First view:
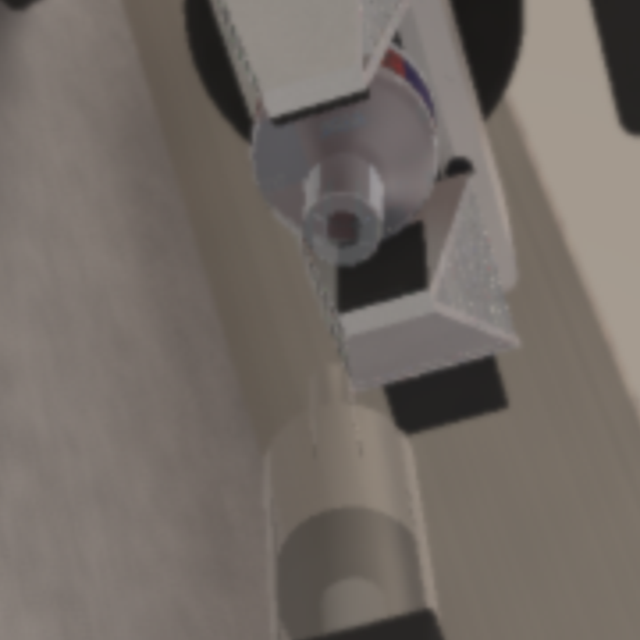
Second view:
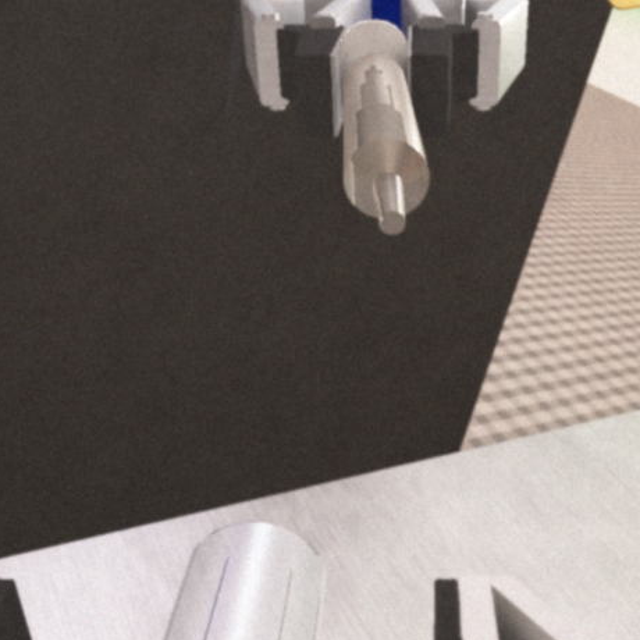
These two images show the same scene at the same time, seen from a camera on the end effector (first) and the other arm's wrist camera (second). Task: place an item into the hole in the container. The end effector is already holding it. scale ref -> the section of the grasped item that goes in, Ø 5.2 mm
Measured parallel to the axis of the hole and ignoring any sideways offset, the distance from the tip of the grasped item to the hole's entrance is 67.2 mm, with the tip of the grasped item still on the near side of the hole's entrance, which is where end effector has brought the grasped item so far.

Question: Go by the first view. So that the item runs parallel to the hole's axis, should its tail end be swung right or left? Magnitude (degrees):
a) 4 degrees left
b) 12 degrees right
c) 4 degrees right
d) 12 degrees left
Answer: a
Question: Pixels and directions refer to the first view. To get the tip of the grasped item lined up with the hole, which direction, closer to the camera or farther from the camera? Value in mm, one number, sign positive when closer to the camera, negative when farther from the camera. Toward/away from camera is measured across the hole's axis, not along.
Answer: -9.3
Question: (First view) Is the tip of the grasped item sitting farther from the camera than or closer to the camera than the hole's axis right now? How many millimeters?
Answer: Closer, 9.3 mm
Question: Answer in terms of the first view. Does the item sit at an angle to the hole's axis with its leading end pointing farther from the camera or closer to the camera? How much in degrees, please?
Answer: Closer, 4 degrees
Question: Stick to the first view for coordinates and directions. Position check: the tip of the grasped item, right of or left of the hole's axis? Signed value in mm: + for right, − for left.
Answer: -0.9
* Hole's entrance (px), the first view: [342, 229]
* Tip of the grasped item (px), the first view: [330, 380]
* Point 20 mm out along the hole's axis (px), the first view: [341, 286]
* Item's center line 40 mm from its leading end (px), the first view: [352, 598]
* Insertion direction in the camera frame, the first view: [-0.03, -0.56, 0.83]
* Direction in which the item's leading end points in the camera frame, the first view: [-0.10, -0.61, 0.79]
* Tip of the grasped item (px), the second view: [392, 222]
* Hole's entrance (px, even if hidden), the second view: [258, 570]
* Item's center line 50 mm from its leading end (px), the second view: [379, 121]
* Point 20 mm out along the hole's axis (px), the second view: [293, 419]
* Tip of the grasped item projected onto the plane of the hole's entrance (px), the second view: [368, 550]
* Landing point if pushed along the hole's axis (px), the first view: [338, 166]
